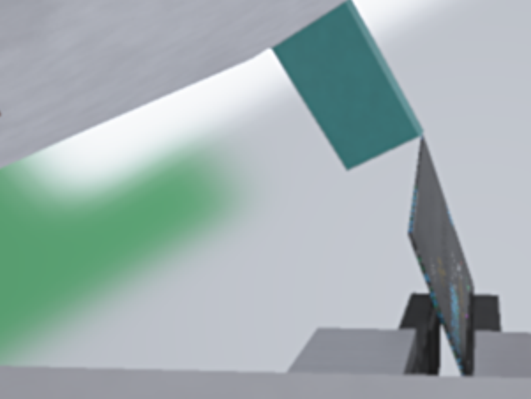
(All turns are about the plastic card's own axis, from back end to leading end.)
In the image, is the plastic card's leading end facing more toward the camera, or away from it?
Away
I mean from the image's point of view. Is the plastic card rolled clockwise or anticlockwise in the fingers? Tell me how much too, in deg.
18 degrees anticlockwise
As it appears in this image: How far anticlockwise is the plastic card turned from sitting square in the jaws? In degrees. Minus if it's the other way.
18
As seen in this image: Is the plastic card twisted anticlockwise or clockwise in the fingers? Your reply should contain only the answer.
Anticlockwise
